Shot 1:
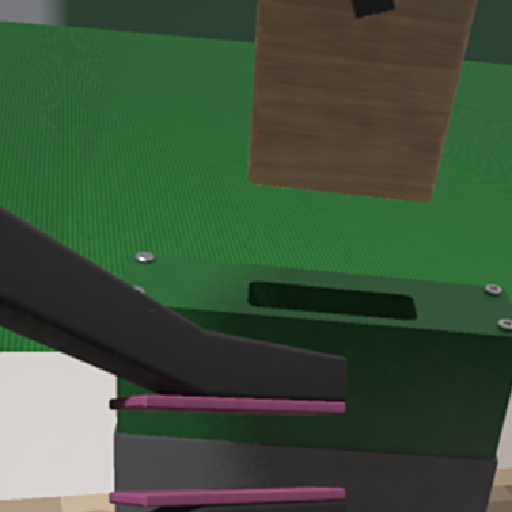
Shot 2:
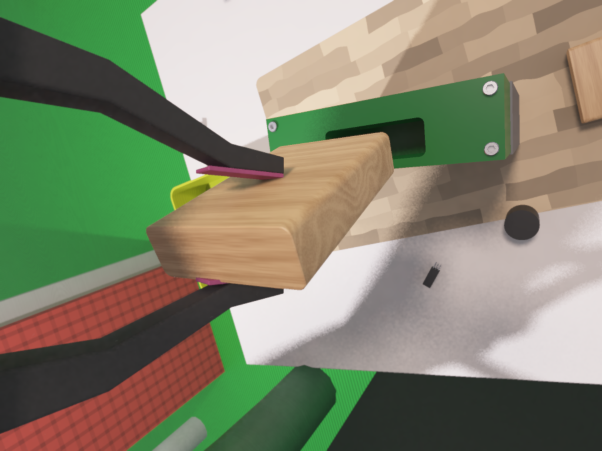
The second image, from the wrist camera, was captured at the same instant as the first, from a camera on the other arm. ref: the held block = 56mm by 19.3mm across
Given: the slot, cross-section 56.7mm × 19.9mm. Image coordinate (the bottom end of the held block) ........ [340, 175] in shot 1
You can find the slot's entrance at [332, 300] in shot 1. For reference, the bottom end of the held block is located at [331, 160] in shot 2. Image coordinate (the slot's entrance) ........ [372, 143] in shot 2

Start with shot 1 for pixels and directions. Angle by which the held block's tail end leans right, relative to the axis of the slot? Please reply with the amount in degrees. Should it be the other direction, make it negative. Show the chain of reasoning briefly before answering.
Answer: Leading end at [340, 175]
30 mm back along its center line: [353, 85]
If it were straight, that would be at [351, 75]
The difference has a component of 2.8 px right
At about 3.5 px/mm, that's 2.8 / 3.5 = 0.8 mm
Its tail end leans asin(0.8 / 30) = 2° that way, so its leading end points left
So: +2

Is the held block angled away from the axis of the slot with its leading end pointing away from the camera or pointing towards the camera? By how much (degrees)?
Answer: 15° away

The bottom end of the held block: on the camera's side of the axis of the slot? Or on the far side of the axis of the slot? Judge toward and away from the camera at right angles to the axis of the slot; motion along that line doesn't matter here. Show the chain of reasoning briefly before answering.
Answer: Shot 1: leading end at [340, 175], slot at [332, 300]
Shot 2: leading end at [331, 160], slot at [372, 143]
Let g be the gap along the axis, d the offset away from shot 1's camera, and s the offset to the right in shot 1
s ≈ -2.3 mm
In shot 1 it looks 37.9 mm out along the axis: 0.9 g + 0.43 d = 37.9
In shot 2 it looks 5.5 mm across the axis (down is positive): -1.0 d + 0.08 s = 5.5
Solving: g = 44.8 mm, d = -5.7 mm
So: camera's side
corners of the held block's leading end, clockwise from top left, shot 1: [249, 147], [427, 167], [431, 204], [246, 183]
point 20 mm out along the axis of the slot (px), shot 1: [339, 245]
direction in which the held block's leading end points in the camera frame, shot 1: [-0.16, 0.64, 0.75]
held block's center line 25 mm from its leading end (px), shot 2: [306, 181]
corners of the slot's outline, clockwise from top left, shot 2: [324, 131], [423, 116], [426, 156], [328, 165]
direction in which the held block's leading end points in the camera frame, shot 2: [0.47, -0.47, 0.75]
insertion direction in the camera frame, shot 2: [0.52, -0.23, 0.82]
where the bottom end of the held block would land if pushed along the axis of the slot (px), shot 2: [368, 153]
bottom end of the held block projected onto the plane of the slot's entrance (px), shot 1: [324, 307]

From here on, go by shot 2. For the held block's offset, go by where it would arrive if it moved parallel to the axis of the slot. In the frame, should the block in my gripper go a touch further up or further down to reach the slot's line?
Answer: up

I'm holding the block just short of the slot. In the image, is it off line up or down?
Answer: down
